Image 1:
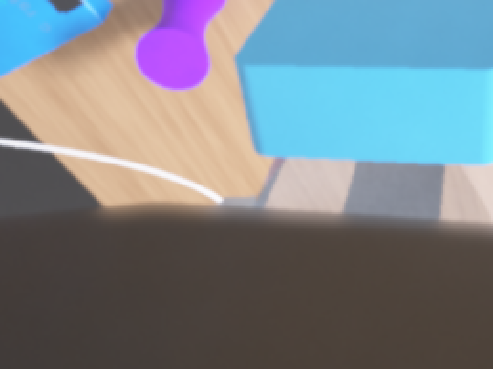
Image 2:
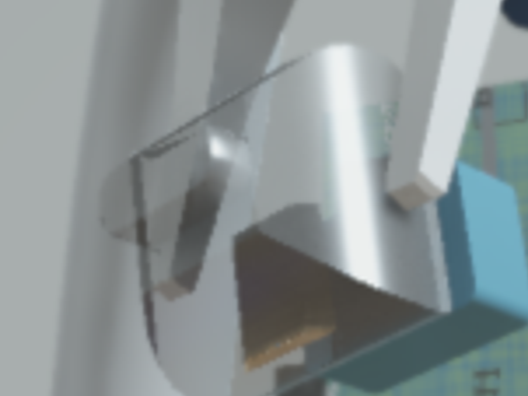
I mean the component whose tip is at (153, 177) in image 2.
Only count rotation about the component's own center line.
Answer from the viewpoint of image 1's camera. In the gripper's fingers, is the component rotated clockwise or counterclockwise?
Clockwise
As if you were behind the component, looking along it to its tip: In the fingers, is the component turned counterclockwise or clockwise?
Clockwise
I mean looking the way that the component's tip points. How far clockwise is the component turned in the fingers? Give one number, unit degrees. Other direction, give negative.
6
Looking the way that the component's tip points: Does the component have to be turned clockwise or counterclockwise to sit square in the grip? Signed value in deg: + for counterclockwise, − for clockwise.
6
